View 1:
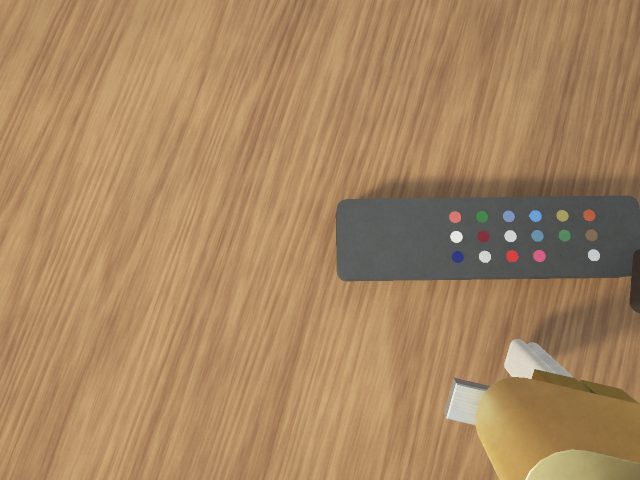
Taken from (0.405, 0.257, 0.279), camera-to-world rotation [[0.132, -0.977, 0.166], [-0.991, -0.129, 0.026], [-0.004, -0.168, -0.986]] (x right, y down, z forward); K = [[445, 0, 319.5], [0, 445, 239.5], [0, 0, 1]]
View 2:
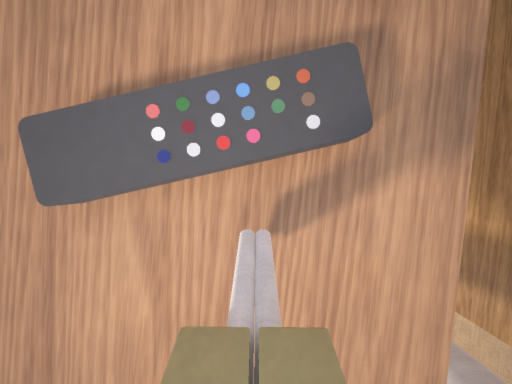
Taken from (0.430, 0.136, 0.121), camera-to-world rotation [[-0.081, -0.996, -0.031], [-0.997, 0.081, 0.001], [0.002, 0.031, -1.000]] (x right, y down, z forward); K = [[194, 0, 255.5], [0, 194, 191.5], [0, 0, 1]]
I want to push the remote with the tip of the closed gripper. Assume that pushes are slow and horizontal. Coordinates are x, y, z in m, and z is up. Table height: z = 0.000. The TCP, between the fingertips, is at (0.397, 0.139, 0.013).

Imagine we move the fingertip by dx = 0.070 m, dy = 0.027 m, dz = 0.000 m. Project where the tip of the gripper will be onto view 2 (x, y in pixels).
(196, 123)

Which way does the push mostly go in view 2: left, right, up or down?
up

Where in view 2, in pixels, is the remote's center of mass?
(201, 130)

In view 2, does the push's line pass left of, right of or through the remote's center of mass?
Through it

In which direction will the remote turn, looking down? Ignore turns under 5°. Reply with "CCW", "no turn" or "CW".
no turn
